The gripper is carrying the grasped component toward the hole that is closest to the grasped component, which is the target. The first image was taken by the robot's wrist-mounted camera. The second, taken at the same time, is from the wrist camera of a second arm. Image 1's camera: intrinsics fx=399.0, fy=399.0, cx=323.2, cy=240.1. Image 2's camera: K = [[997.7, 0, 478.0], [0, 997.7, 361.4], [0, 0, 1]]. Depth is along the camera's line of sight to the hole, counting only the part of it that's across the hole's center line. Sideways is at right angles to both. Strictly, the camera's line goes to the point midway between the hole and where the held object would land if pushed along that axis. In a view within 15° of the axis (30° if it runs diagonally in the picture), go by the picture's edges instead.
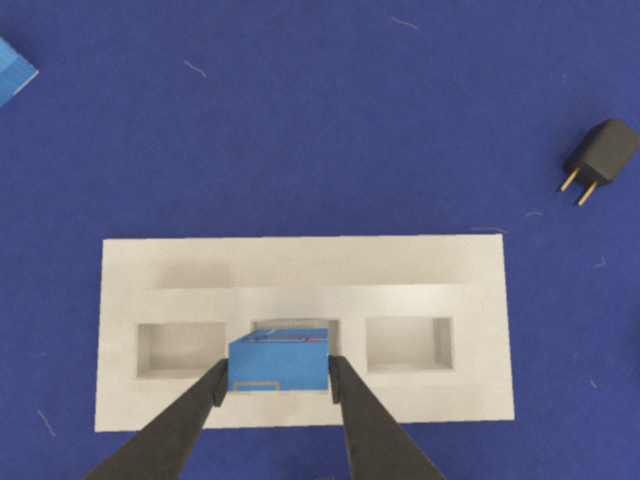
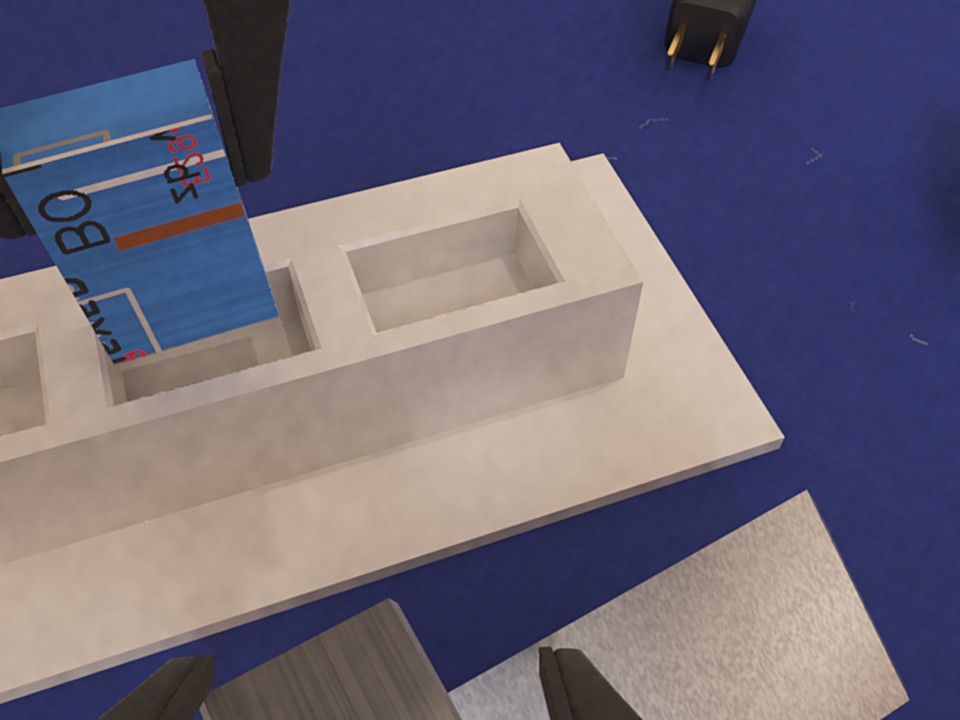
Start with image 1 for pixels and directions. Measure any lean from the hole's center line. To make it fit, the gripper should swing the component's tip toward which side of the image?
Left
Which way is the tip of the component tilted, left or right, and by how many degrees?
Right, 2.9 degrees
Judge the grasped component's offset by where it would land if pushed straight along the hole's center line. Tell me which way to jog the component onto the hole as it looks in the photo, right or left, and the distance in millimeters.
Right, 1.5 millimeters
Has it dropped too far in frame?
No
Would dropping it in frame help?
Yes
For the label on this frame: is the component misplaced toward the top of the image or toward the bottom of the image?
Top
